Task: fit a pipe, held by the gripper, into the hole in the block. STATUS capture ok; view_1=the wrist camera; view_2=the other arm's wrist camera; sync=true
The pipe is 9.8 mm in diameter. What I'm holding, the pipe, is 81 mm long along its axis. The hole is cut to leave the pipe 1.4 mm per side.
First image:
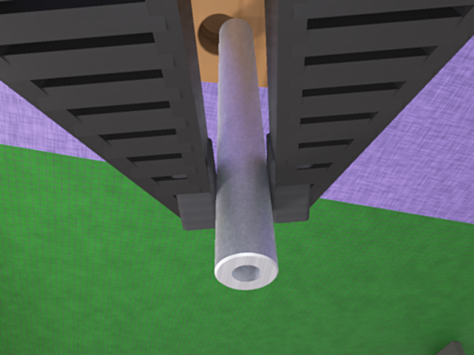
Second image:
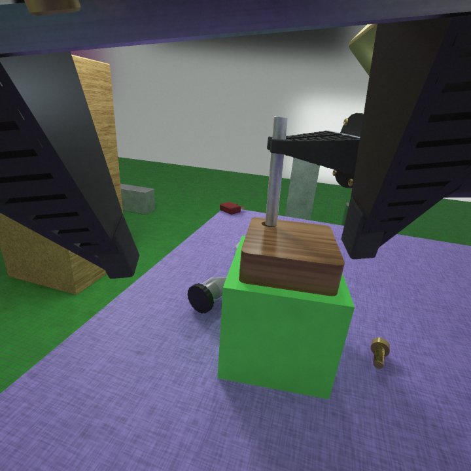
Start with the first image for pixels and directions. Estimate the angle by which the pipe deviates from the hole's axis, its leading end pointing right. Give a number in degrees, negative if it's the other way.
+1
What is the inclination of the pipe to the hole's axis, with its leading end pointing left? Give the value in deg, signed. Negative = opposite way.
-1
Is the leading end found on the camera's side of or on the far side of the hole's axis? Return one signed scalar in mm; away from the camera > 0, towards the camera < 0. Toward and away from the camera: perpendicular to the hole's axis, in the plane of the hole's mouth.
-1
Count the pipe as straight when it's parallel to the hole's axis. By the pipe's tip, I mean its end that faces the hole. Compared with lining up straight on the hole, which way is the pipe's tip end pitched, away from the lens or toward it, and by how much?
Toward the lens, 2°
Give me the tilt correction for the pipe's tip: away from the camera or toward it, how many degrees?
Away from the camera, 2°
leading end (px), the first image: (236, 34)
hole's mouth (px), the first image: (219, 35)
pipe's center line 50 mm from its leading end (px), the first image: (240, 143)
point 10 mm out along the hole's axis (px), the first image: (219, 50)
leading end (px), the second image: (271, 224)
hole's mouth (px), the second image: (269, 224)
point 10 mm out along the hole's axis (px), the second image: (270, 212)
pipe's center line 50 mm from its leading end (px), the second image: (276, 161)
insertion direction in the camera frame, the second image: [-0.07, 0.92, 0.39]
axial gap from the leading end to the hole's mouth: 2 mm
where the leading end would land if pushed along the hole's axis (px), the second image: (270, 226)
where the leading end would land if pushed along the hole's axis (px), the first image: (235, 31)
